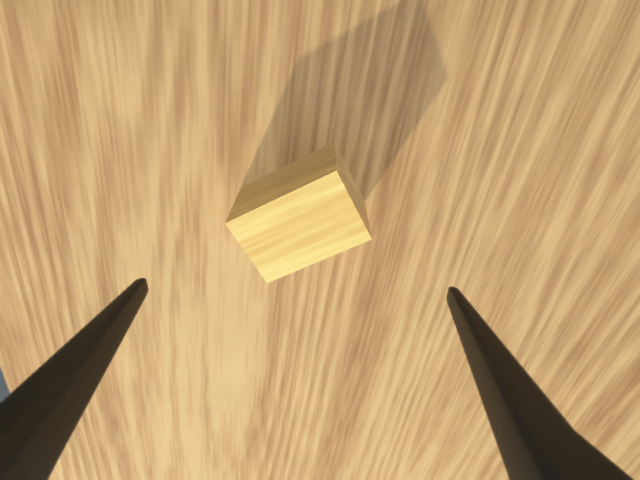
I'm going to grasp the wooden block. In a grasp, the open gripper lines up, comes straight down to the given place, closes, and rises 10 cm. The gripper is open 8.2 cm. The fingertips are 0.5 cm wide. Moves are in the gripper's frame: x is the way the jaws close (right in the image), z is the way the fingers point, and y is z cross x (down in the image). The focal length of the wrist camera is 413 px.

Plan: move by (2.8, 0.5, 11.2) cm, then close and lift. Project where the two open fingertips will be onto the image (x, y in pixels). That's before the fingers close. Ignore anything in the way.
(284, 161) and (444, 166)

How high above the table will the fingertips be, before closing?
1.9 cm

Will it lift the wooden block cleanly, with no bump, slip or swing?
No

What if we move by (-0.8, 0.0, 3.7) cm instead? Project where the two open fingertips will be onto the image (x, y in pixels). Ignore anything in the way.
(163, 220) and (397, 226)

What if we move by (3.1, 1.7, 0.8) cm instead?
(266, 314) and (529, 321)
